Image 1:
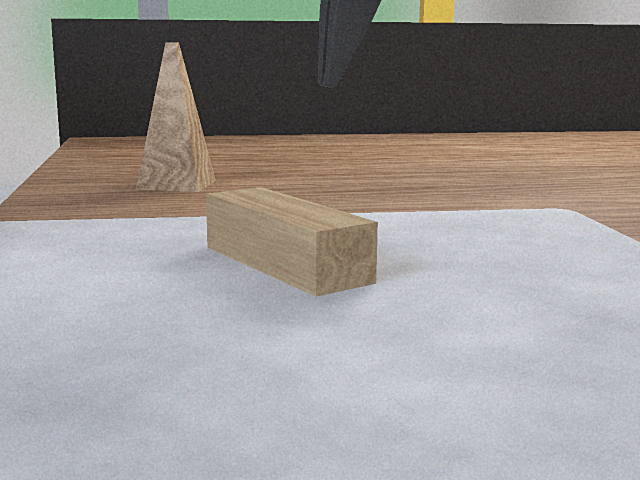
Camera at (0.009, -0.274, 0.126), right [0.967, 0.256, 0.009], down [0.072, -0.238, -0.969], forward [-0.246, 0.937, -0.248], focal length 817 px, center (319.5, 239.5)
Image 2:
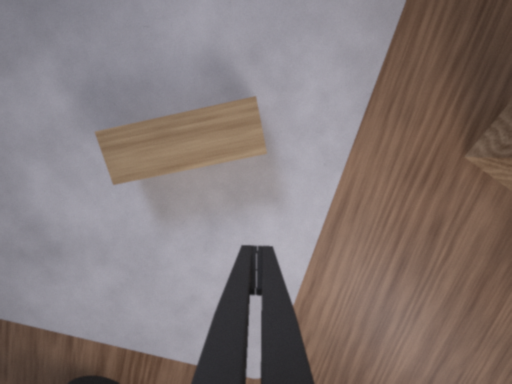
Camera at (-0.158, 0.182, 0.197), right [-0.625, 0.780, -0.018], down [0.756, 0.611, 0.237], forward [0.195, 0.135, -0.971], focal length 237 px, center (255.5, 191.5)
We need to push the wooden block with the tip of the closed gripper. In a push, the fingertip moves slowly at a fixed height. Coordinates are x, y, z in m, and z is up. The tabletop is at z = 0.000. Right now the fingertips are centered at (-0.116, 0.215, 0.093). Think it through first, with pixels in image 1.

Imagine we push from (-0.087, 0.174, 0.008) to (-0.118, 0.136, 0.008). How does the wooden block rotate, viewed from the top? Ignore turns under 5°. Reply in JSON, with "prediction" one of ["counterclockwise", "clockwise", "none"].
Center of mass: (285, 235)
Path: (355, 241) to (285, 253)
Looking along the push, its line passes 0.006 m left of the center of mass.
Pushing on the left turns it clockwise.
Answer: {"prediction": "clockwise"}
